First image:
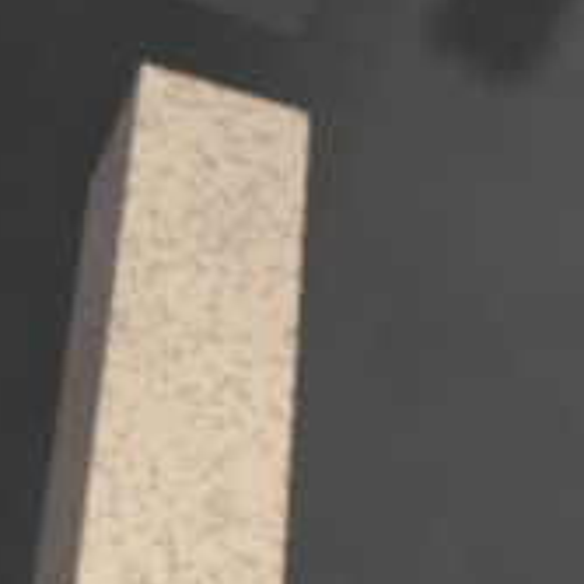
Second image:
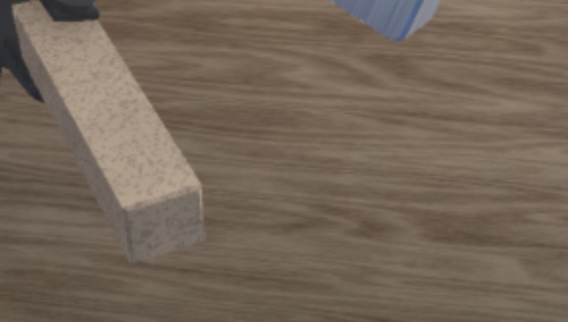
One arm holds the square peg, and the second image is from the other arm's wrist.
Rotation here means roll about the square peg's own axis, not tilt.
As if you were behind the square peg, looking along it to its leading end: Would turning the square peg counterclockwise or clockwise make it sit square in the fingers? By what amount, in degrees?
18° counterclockwise
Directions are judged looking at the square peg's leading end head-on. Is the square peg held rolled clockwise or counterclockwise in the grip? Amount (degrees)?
18° counterclockwise
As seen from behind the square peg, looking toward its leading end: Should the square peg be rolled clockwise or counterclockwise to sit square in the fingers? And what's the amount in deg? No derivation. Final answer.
18° counterclockwise
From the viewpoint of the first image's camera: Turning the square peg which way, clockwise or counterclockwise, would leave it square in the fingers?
Counterclockwise
